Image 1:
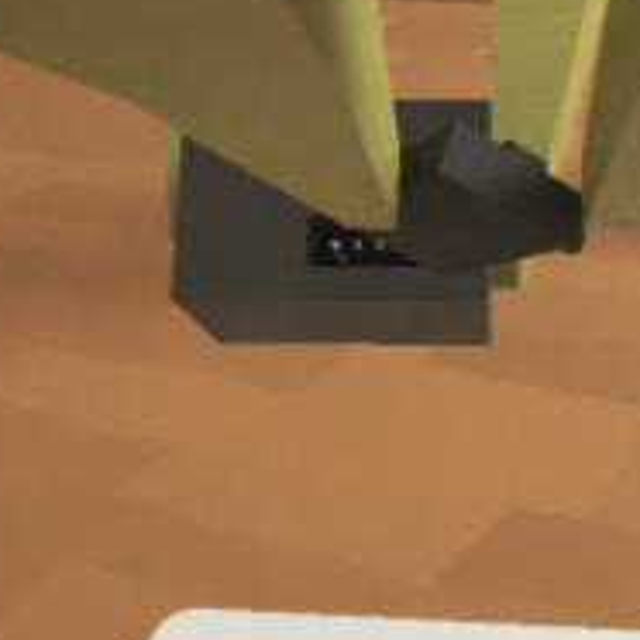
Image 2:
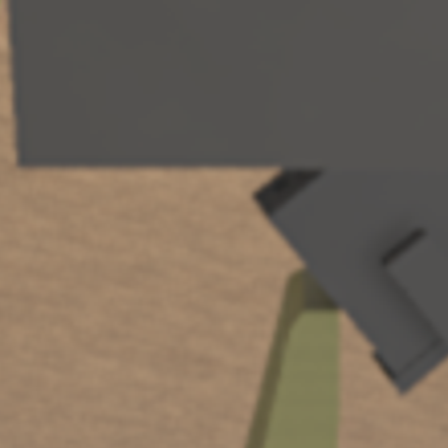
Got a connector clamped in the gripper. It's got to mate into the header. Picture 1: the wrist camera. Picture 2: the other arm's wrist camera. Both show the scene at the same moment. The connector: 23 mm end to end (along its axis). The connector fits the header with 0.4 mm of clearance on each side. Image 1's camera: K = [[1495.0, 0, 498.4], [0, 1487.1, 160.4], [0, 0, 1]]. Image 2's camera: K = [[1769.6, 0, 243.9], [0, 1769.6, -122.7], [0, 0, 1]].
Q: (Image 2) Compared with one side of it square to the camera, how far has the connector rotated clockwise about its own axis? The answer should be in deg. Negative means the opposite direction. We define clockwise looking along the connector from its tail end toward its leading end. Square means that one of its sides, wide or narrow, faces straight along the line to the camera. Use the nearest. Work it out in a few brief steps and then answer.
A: Across its leading end, its midline runs from (256, 205) to (394, 92)
Square to the camera, that would run from (256, 204) to (394, 93)
So it's rolled about 1° clockwise
So: 1
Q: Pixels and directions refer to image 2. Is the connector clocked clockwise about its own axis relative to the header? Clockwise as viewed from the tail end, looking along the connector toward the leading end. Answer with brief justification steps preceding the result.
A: Across its leading end, its midline runs from (256, 205) to (394, 92)
Matched to the header, that would run from (252, 191) to (400, 105)
So it's rolled about 19° clockwise
So: yes
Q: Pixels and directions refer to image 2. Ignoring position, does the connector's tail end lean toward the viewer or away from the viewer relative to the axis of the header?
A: away
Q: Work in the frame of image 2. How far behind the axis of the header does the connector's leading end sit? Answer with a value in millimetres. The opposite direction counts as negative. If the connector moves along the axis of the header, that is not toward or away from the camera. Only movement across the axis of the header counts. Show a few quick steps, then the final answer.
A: Image 2: leading end at (325, 148), header at (304, 63)
Image 1: leading end at (392, 225), header at (379, 241)
Let g be the gap along the axis, d the offset away from image 2's camera, and s the offset to the right in image 2
s ≈ 1.9 mm
In image 2 it looks 7.4 mm out along the axis: 0.88 g - 0.48 d = 7.4
In image 1 it looks 1.3 mm out along the axis: 0.23 g - 0.94 d - 0.26 s = 1.3
Solving: g = 8.5 mm, d = 0.2 mm
So: 0.2
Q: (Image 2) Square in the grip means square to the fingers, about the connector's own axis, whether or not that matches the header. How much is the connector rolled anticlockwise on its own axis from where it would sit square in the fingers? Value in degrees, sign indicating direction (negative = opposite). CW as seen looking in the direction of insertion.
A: -20
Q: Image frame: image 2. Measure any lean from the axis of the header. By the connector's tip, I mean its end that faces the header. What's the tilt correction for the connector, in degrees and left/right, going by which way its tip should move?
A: 34° right
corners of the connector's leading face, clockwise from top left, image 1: (339, 170), (457, 236), (443, 277), (323, 213)
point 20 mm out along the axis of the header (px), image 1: (365, 196)
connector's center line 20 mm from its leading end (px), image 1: (501, 192)
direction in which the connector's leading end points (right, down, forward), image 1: [-0.57, 0.19, 0.80]
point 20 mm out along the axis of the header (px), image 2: (301, 259)
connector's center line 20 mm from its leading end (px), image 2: (445, 300)
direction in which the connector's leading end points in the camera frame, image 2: [-0.56, -0.75, -0.35]
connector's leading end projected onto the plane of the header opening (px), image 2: (327, 62)
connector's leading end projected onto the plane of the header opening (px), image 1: (397, 243)
